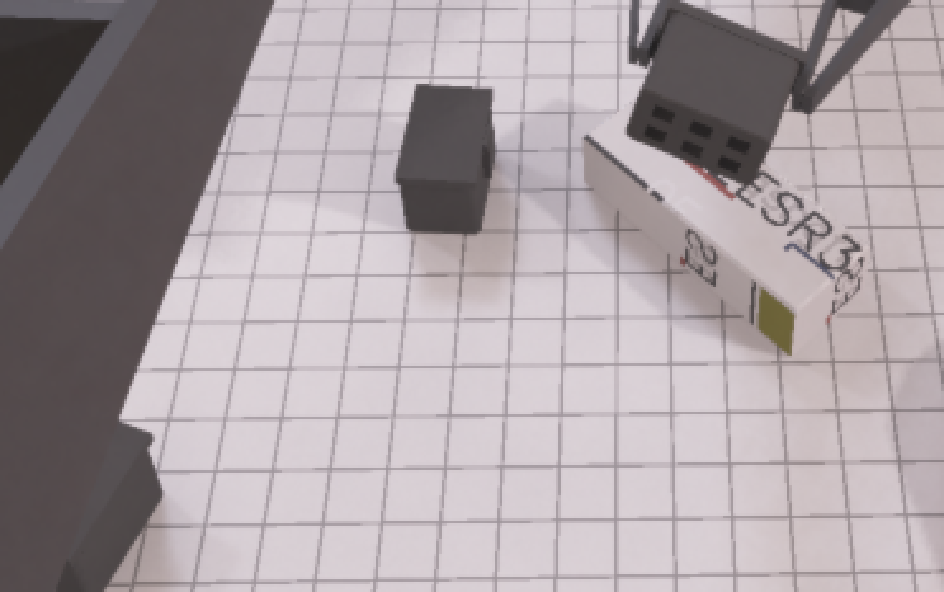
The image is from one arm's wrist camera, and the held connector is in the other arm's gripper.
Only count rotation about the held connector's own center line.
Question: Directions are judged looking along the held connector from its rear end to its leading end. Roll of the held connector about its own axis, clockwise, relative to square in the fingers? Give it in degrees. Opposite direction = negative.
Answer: -11.3
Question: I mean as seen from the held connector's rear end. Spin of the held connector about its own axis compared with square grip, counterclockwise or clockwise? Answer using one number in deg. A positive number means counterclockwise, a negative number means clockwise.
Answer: +11.3
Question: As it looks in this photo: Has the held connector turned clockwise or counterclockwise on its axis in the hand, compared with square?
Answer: clockwise
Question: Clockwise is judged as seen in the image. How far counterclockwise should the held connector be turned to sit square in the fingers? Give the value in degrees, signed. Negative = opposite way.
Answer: +11.3
